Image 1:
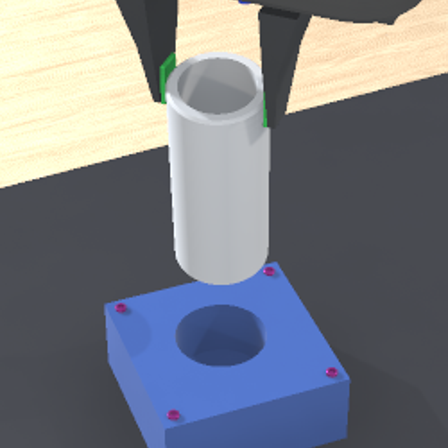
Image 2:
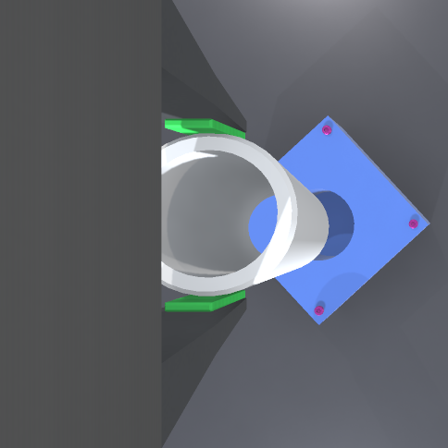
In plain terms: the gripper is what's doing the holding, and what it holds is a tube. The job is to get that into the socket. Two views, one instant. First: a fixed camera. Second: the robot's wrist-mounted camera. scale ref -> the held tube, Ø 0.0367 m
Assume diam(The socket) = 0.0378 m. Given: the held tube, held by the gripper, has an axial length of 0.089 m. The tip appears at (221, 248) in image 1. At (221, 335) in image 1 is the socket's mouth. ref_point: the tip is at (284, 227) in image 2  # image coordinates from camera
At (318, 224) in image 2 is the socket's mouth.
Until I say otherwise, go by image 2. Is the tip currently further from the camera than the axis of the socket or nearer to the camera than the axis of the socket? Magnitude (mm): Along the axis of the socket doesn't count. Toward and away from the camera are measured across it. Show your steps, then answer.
Image 2: tip at (284, 227), socket at (318, 224)
Image 1: tip at (221, 248), socket at (221, 335)
Let g be the gap along the axis, d the offset away from image 2's camera, and s the offset downward in image 2
s ≈ -0.1 mm
In image 2 it looks 13.9 mm out along the axis: 0.28 g + 0.96 d = 13.9
In image 1 it looks 33.9 mm out along the axis: 0.74 g + 0.64 d + 0.21 s = 33.9
Solving: g = 44.6 mm, d = 1.5 mm
Answer: further, 1.5 mm
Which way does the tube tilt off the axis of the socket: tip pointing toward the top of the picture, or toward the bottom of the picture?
down
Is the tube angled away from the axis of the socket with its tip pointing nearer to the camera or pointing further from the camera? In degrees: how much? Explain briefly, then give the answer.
If it were straight, the tube would be seen about 20° from end-on
It's seen about 10° from end-on
Its tail end leans 20 - 10 = 10° nearer to the camera, so its tip points further from the camera
Answer: further, 10 degrees
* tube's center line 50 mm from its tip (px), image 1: (219, 161)
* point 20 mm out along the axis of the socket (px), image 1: (220, 298)
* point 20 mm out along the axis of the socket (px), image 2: (306, 225)
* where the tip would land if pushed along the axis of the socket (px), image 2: (315, 224)
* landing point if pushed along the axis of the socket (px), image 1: (222, 332)
